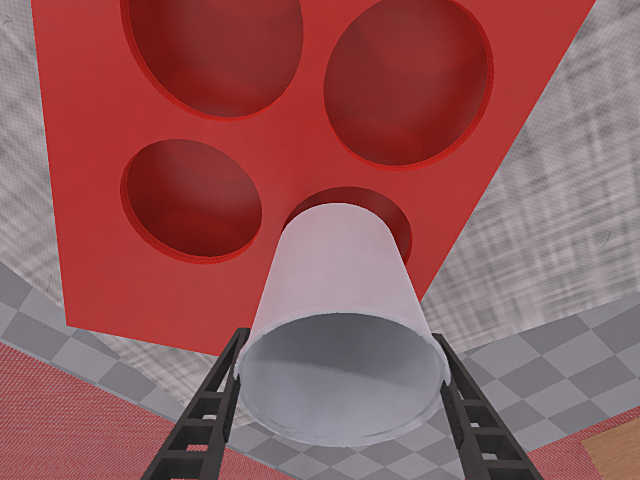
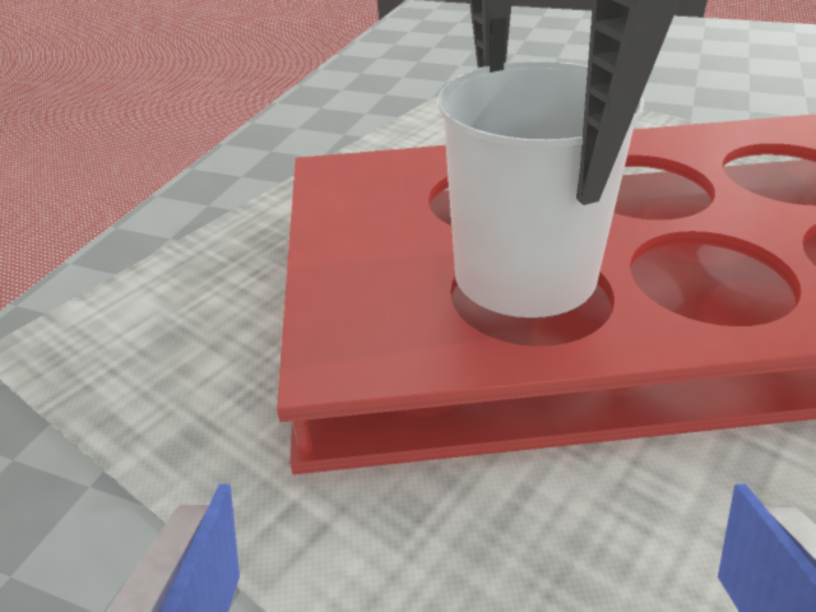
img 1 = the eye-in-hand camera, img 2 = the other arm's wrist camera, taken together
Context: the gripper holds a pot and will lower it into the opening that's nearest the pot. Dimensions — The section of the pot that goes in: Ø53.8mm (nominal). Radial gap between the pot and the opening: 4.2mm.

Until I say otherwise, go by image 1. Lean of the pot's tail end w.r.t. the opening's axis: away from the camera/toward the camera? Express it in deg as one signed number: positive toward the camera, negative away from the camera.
-0.2
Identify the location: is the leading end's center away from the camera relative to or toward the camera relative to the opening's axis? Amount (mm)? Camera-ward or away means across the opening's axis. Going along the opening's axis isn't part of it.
0.1 mm away
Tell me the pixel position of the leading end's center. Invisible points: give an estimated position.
(336, 255)
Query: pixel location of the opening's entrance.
(345, 247)
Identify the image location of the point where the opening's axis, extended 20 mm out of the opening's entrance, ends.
(347, 273)
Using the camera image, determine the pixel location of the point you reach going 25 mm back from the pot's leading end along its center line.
(337, 291)
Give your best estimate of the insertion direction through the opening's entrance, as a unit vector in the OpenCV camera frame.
[0.02, -0.54, 0.84]
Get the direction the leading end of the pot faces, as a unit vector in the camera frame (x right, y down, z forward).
[0.02, -0.54, 0.84]
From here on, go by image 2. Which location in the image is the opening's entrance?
(531, 291)
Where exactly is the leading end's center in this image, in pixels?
(525, 272)
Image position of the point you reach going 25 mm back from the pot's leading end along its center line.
(529, 216)
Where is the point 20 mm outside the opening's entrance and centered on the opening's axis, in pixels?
(535, 248)
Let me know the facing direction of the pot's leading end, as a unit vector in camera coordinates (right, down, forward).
[0.05, 0.78, 0.63]
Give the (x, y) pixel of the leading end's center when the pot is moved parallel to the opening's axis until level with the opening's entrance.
(524, 285)
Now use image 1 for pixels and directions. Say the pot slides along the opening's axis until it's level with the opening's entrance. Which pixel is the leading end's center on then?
(335, 247)
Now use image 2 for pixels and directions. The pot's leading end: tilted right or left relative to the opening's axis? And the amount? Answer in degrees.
0.2° right
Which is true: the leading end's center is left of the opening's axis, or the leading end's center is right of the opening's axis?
left
